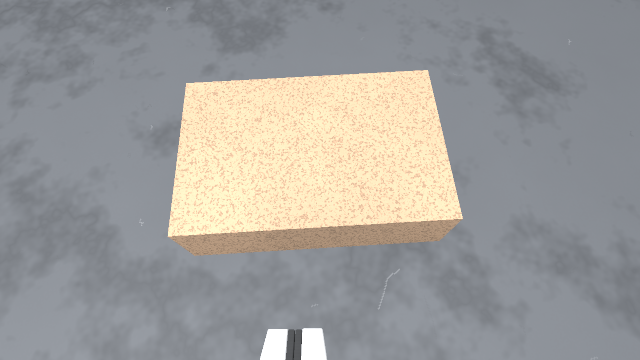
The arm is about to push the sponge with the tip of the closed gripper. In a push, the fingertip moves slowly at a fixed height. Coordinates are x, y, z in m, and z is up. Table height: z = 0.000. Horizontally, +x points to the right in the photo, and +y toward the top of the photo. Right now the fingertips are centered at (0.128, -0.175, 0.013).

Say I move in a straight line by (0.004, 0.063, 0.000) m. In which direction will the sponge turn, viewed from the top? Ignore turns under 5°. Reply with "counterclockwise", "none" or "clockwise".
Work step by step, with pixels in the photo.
The push goes from (296, 341) to (309, 178).
In the photo, it goes mostly up.
The center of mass is at (312, 161).
The push's line passes through the center of mass.
Pushing up, through the center of mass, slides it with almost no turn.
Answer: none
